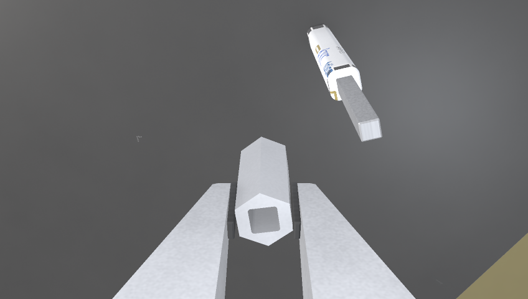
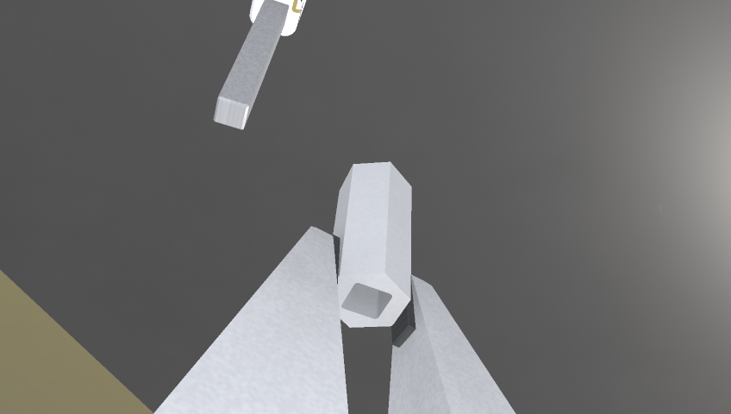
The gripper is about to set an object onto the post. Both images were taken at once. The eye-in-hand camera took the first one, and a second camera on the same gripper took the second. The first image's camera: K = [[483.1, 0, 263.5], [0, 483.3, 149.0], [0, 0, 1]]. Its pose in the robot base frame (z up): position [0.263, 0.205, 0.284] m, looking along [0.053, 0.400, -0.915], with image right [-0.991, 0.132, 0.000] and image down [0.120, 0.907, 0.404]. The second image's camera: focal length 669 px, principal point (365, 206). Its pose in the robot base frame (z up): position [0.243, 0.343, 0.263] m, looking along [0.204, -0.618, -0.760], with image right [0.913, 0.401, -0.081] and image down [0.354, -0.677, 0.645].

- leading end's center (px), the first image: (264, 159)
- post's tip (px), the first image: (370, 130)
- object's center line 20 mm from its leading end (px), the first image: (264, 195)
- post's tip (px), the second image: (230, 114)
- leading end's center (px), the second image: (375, 187)
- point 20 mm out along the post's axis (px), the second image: (204, 175)
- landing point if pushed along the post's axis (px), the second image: (377, 166)
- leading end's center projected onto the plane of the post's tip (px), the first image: (264, 149)
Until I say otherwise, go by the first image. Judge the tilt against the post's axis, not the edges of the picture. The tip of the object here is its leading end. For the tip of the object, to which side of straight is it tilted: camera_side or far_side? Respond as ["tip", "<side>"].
["tip", "camera_side"]
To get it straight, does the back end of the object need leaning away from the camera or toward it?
Toward the camera
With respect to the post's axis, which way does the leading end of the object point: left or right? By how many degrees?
right, 1°
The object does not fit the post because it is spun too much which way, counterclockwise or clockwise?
clockwise
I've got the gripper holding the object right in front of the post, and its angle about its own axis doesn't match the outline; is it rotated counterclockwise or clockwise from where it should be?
It's rotated 6° clockwise from where it should be.
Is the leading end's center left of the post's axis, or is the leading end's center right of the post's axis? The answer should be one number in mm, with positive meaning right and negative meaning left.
-31.8
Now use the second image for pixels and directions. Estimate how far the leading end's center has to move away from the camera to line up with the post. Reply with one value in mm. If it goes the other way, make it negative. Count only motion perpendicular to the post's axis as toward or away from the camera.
-2.9
